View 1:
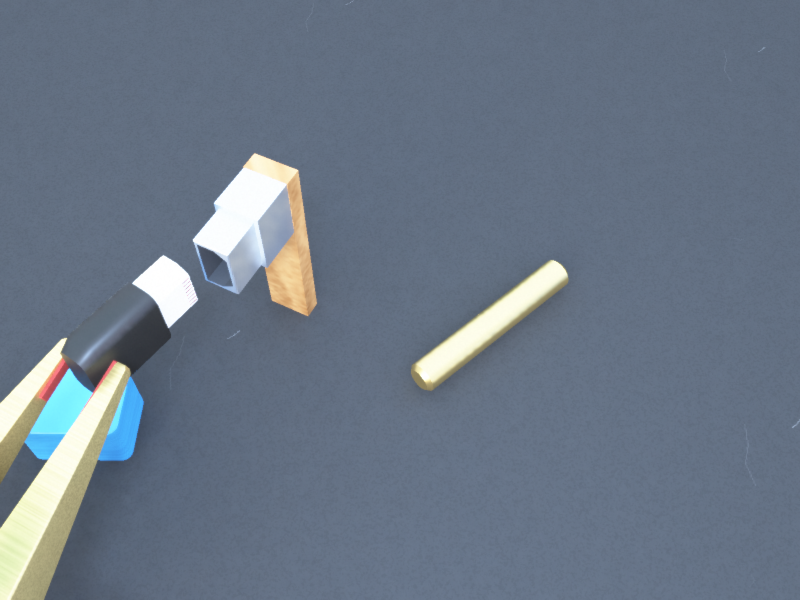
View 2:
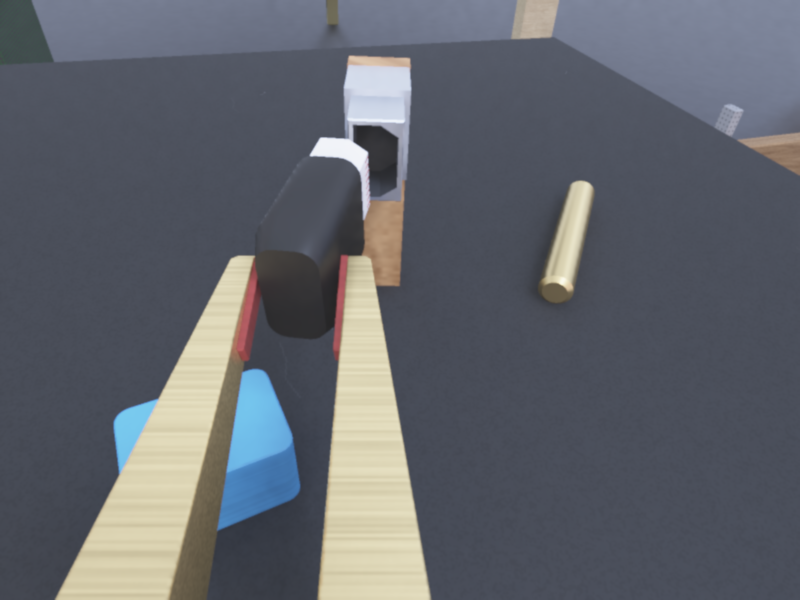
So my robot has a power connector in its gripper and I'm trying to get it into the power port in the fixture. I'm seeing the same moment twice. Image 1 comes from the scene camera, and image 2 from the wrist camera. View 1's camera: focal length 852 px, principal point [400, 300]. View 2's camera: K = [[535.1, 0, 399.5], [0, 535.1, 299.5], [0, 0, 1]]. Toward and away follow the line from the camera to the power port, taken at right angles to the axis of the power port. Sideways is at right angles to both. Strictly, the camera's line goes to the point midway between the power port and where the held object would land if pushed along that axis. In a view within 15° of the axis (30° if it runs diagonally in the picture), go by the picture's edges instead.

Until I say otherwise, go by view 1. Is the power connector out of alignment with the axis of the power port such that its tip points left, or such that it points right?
Right
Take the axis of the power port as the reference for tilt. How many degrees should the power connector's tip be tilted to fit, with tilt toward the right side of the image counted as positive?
-7°
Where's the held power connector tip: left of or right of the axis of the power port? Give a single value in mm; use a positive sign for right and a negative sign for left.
-7.0
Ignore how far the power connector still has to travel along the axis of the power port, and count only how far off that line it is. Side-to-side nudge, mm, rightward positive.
7.0 mm
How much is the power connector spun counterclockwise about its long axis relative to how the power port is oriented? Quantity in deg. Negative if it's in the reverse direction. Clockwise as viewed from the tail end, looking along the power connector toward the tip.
2
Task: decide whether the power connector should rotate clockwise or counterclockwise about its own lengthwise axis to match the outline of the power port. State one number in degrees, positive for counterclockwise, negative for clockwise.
-2
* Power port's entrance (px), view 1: [216, 268]
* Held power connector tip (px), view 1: [182, 280]
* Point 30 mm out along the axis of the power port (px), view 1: [169, 326]
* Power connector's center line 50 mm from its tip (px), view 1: [81, 373]
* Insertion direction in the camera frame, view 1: [0.46, -0.73, 0.51]
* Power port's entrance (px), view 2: [375, 162]
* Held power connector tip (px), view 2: [346, 177]
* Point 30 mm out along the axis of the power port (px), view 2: [372, 219]
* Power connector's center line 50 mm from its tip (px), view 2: [292, 295]
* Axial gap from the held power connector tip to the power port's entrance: 11.2 mm
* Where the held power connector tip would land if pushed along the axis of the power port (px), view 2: [349, 158]
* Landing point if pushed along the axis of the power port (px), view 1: [199, 259]
